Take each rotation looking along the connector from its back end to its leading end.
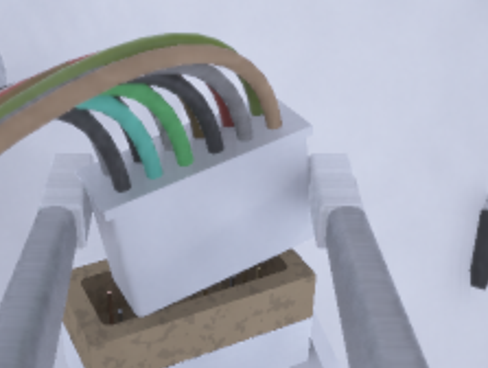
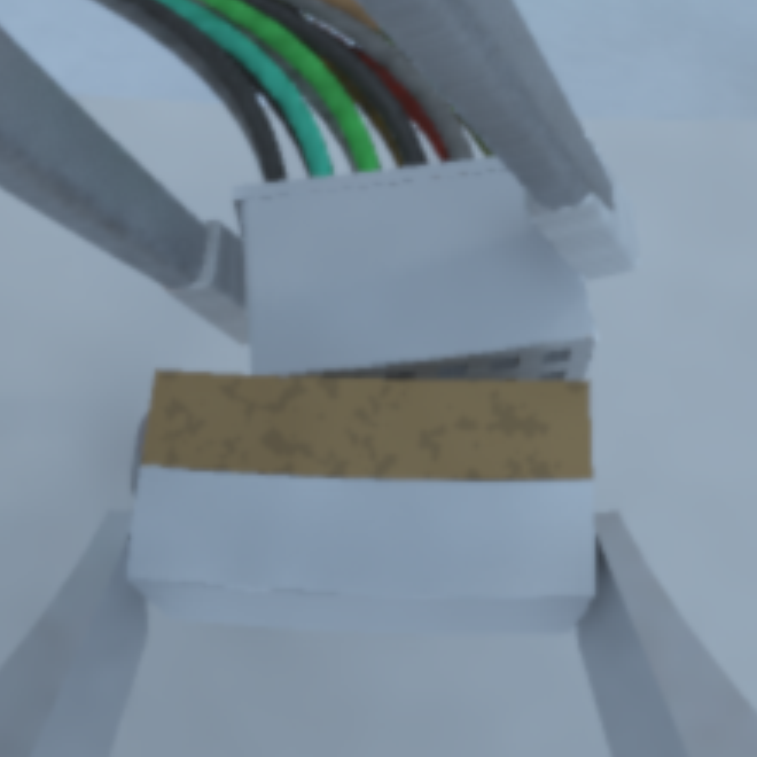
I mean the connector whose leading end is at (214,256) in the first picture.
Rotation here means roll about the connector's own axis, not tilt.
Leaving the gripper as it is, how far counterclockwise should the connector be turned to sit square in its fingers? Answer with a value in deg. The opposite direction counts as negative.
-26.3

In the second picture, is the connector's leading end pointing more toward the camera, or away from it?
toward

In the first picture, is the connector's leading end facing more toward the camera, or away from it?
away

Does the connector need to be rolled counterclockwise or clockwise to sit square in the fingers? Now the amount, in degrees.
clockwise, 26.3 degrees
